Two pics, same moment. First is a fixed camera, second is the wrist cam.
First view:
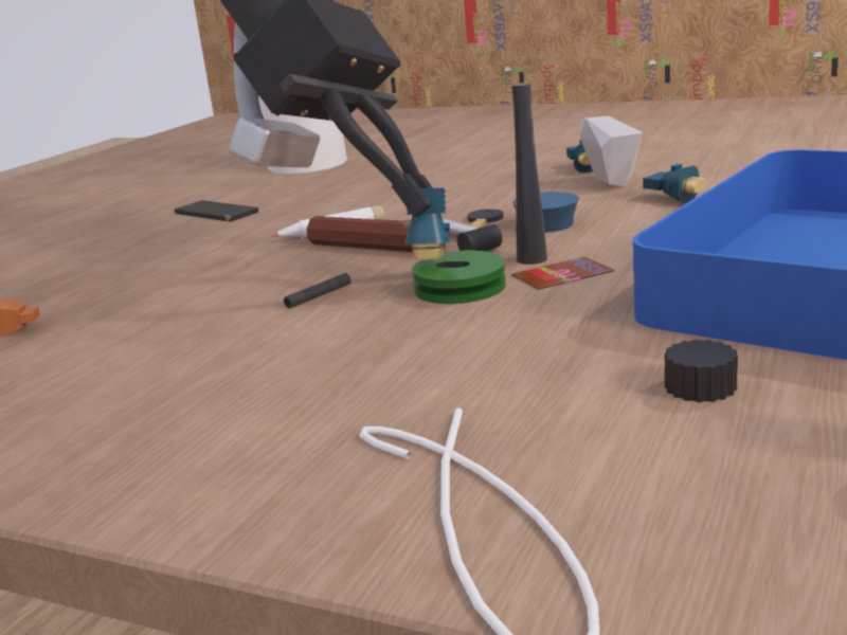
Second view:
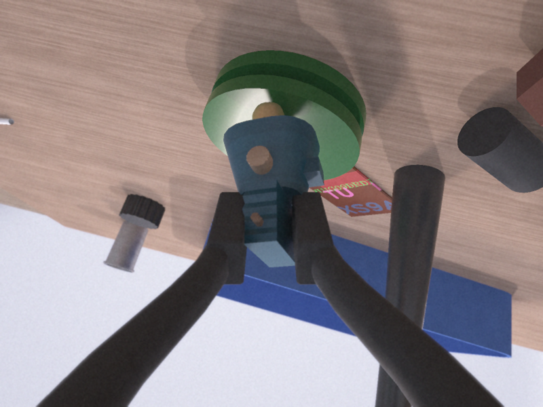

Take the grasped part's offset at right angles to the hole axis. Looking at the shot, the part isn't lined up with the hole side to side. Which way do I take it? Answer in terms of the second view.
Right
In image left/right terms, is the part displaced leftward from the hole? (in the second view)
Yes
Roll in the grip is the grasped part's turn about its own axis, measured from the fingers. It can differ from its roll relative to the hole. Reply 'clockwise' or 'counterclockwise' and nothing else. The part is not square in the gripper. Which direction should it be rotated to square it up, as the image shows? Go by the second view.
clockwise
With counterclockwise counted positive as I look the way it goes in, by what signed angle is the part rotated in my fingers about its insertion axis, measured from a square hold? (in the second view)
16°
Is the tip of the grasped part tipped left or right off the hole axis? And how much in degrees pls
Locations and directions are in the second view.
Left, 14°
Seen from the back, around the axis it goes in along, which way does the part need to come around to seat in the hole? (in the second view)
Clockwise
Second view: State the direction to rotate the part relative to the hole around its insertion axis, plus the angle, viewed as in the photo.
clockwise, 9°
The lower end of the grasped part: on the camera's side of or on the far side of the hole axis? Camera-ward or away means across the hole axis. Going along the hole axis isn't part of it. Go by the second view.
Camera's side
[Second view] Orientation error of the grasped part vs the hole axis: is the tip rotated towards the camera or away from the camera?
Away
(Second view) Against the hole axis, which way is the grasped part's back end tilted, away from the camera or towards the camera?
Towards
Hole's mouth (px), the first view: (452, 264)
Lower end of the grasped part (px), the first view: (428, 259)
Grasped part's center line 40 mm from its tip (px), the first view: (425, 190)
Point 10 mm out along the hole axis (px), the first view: (451, 248)
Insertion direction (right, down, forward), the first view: [0.10, 0.93, 0.35]
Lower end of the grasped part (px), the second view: (272, 119)
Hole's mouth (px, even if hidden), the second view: (279, 138)
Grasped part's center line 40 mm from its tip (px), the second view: (272, 250)
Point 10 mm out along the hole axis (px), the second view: (271, 163)
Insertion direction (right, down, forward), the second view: [0.25, -0.89, 0.37]
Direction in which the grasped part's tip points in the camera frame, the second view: [0.00, -0.90, 0.43]
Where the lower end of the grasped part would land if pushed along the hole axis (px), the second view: (275, 110)
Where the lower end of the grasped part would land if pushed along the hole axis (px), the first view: (428, 264)
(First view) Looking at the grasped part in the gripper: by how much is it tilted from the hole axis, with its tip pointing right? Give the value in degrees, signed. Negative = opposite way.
-3
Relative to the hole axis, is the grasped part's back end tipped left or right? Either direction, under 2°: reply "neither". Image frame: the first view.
Right
